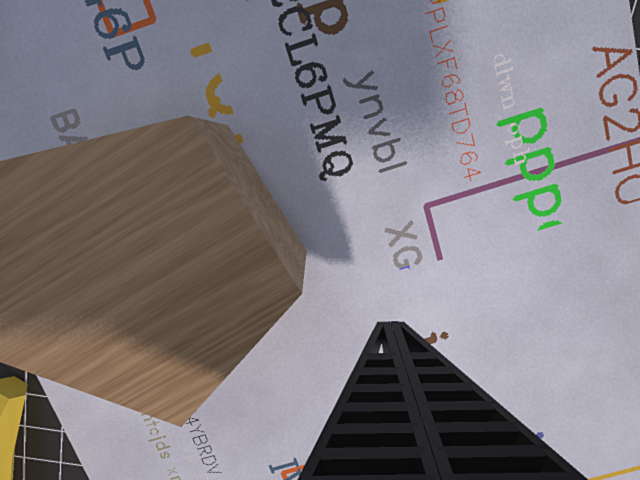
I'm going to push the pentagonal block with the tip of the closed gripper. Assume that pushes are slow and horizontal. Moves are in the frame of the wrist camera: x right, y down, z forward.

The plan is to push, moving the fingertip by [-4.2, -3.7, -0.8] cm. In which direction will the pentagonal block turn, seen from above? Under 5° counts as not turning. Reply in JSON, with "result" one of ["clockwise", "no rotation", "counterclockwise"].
{"result": "counterclockwise"}
